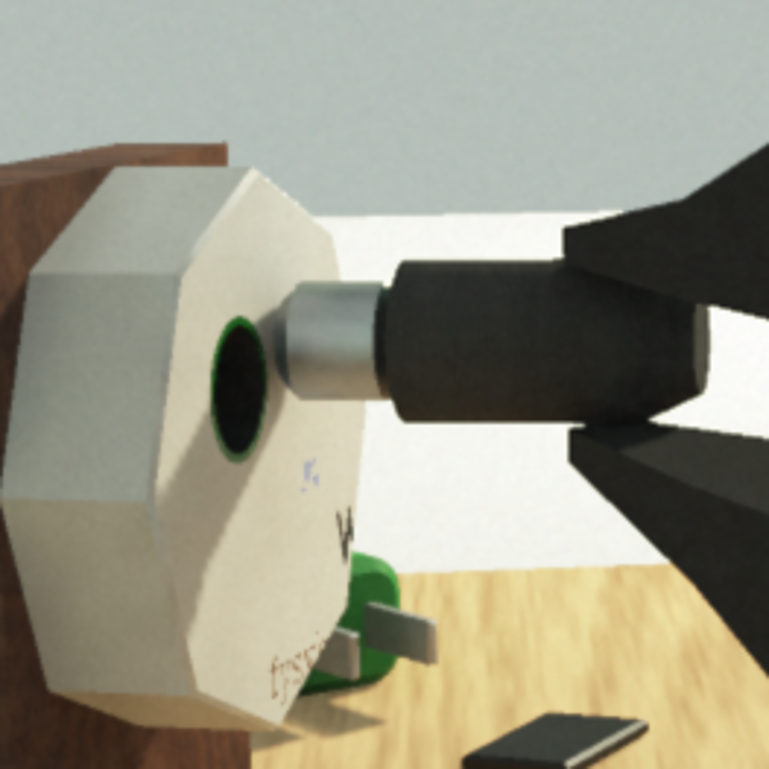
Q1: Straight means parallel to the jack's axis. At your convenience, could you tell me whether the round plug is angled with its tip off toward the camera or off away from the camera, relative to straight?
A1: Toward

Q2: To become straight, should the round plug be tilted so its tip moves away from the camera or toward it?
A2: It should be tilted so its tip moves away from the camera.

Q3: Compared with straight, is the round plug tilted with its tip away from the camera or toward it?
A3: It's tilted with its tip toward the camera.

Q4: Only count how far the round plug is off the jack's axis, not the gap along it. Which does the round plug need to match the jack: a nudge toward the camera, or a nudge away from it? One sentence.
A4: It needs a nudge toward the camera.

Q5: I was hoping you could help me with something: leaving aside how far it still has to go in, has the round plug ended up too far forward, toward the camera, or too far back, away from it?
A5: back

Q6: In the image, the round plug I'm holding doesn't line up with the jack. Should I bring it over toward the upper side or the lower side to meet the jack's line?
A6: lower

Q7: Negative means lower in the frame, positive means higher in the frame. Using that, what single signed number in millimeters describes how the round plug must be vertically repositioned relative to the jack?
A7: -5.5 mm
